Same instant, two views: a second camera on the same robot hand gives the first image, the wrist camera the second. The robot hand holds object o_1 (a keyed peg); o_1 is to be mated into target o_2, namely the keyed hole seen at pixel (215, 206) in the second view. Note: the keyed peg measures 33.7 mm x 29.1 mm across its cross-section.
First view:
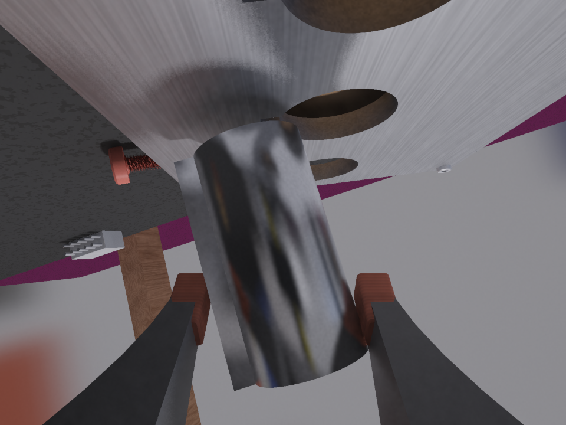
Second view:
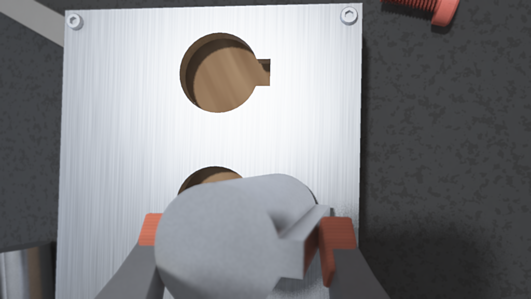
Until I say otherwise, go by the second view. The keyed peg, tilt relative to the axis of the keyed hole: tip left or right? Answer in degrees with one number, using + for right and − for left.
9

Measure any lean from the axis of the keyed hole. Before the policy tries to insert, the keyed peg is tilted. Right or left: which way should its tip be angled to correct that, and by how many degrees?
Left, 9 degrees

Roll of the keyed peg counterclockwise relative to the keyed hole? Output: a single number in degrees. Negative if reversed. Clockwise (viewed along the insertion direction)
0

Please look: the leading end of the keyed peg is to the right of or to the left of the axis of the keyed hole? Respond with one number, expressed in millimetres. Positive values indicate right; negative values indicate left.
25.3

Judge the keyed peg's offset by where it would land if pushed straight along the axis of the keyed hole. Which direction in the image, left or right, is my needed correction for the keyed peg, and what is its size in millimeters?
Left, 25.3 mm
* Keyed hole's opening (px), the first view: [336, 118]
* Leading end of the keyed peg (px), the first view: [246, 146]
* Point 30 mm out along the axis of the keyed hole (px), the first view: [354, 226]
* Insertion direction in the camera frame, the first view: [-0.13, -0.98, 0.16]
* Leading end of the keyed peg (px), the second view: [277, 212]
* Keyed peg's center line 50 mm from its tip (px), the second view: [227, 242]
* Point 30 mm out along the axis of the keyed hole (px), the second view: [190, 220]
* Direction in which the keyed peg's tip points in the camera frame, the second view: [0.27, 0.03, 0.96]
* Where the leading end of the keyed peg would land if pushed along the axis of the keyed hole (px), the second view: [278, 210]
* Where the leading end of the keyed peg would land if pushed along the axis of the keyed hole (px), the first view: [244, 128]
